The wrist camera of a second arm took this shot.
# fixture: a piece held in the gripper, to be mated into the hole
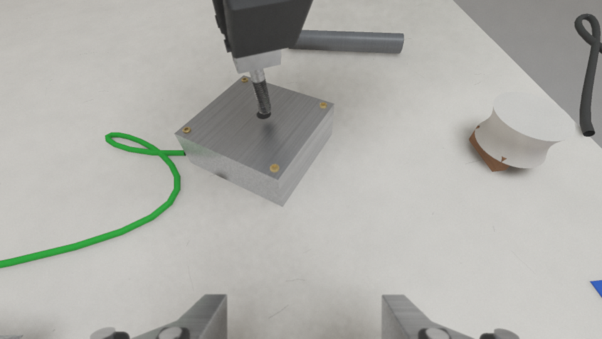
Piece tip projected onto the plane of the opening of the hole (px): [266, 118]
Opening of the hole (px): [263, 114]
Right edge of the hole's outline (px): [271, 113]
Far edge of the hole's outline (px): [262, 109]
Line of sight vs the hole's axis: 50.6°
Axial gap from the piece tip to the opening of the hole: 0.0067 m
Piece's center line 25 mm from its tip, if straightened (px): [258, 73]
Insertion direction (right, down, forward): [0.03, 0.62, 0.78]

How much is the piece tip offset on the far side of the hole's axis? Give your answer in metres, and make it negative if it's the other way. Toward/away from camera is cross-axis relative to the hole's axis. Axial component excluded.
-0.0048

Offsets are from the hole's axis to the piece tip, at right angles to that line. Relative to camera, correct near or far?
Far
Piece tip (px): [265, 110]
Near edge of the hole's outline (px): [264, 119]
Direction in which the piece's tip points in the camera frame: [0.07, 0.64, 0.77]
